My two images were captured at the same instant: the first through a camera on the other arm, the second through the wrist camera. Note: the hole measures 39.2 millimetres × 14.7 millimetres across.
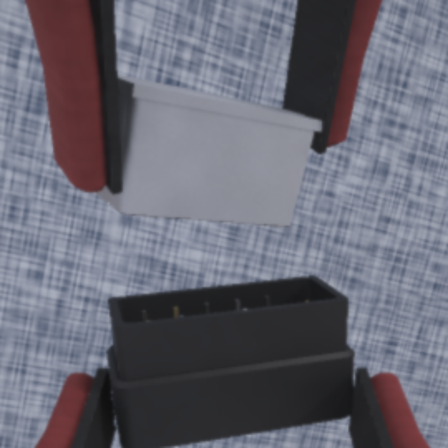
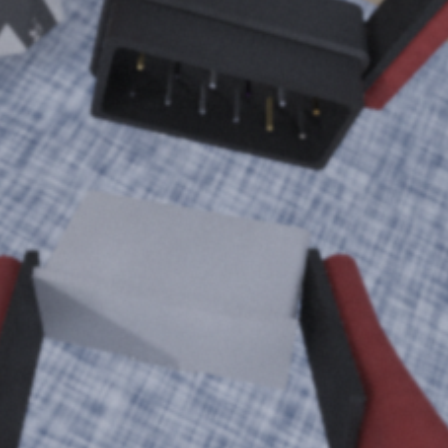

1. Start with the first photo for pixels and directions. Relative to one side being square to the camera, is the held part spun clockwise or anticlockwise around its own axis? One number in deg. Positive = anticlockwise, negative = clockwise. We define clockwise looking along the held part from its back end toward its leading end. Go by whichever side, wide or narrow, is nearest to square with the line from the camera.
+30.2
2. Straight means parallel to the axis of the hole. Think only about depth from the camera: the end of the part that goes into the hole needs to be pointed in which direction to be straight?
Toward the camera
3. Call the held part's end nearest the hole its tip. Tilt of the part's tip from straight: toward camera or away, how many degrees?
Away, 3.1°
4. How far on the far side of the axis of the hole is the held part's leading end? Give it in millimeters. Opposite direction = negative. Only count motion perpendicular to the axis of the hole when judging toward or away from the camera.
+17.7
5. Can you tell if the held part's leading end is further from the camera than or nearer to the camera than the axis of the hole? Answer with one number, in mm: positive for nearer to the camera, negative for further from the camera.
-17.7
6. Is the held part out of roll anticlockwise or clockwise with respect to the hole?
anticlockwise
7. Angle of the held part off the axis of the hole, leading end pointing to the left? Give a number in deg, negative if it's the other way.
+14.3
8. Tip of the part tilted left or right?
Left
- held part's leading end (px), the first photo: (196, 211)
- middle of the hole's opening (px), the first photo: (225, 298)
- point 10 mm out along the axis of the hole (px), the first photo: (223, 245)
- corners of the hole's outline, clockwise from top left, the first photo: (116, 299), (310, 277), (339, 298), (123, 323)
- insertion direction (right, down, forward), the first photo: [0.04, 0.92, 0.40]
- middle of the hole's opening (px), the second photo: (224, 109)
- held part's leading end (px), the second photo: (195, 238)
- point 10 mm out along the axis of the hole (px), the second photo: (222, 154)
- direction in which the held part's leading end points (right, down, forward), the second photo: [0.25, -0.69, 0.68]
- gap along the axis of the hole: 13.4 mm
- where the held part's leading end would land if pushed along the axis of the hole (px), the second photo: (199, 179)
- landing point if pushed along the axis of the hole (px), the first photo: (200, 274)
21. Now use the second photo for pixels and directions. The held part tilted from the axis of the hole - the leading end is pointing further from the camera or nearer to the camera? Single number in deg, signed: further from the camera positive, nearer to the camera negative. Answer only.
+9.1
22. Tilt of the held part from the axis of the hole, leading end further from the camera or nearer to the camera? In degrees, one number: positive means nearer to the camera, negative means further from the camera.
-9.1
